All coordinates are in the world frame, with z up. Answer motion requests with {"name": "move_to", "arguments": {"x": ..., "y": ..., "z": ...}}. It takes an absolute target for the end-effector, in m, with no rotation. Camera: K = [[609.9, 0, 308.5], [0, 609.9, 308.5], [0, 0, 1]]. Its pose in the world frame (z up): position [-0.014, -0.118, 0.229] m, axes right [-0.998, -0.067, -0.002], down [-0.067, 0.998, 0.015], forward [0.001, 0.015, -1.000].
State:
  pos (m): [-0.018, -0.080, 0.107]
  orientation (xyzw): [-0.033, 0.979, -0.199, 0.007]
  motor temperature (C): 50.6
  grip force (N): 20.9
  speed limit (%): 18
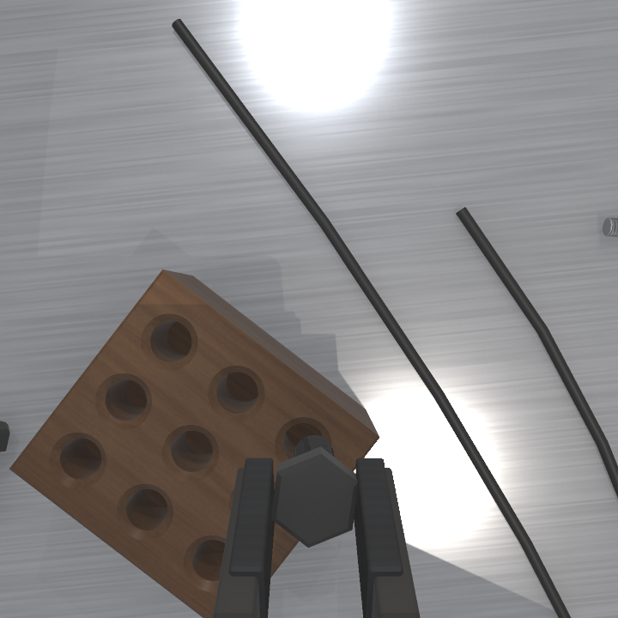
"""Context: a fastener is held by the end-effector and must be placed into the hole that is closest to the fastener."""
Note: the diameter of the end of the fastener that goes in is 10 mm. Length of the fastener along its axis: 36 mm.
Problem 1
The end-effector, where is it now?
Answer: [-0.018, -0.080, 0.107]
